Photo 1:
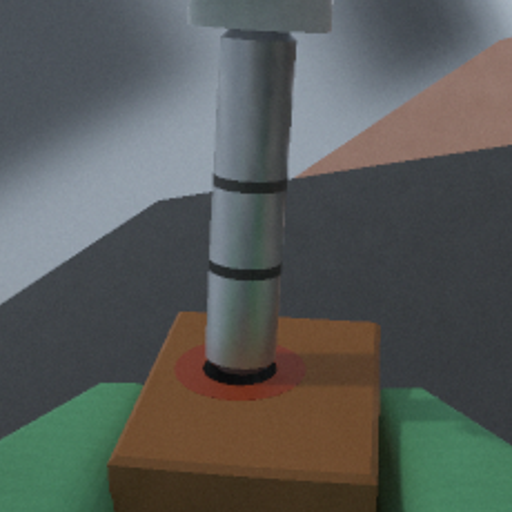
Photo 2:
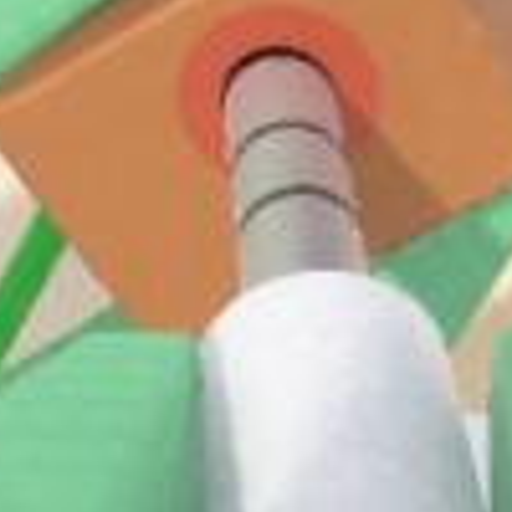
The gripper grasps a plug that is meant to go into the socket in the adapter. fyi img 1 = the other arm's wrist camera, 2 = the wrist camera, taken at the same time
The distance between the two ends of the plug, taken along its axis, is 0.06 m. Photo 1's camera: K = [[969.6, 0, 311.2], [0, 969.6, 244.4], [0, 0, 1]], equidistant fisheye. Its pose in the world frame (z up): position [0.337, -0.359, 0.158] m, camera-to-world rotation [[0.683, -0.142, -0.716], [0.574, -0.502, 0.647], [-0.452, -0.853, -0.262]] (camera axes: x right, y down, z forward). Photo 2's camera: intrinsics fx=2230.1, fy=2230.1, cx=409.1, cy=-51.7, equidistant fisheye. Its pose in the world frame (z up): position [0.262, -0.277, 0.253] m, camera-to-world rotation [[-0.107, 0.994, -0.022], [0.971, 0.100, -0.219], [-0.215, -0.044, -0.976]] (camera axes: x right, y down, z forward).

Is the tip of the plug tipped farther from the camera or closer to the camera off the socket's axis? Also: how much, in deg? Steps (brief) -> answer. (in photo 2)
If it were straight, the plug would be seen about 27° from end-on
It's seen about 26° from end-on
Its back end leans 27 - 26 = 1° closer to the camera, so its tip points farther from the camera
=> farther, 1°
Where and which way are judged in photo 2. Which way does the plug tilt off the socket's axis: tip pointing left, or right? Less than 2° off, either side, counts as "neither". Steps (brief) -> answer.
Tip at (278, 100)
30 mm back along its center line: (320, 382)
If it were straight, that would be at (259, 393)
The difference has a component of 60.5 px right
At about 21.81 px/mm, that's 60.5 / 21.81 = 2.8 mm
Its back end leans asin(2.8 / 30) = 5° that way, so its tip points left
=> left
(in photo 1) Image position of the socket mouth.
(240, 368)
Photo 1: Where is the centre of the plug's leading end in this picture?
(240, 364)
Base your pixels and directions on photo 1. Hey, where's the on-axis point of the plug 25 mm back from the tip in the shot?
(255, 86)
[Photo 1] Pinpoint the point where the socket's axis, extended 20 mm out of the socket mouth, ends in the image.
(240, 153)
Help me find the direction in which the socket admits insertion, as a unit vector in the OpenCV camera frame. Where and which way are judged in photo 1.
[-0.03, 0.94, 0.35]
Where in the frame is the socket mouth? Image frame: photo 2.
(278, 97)
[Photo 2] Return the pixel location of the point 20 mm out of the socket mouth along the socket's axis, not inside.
(266, 277)
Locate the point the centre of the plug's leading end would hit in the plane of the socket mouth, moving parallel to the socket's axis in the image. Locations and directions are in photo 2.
(278, 98)
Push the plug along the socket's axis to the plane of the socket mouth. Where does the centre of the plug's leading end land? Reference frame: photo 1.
(240, 368)
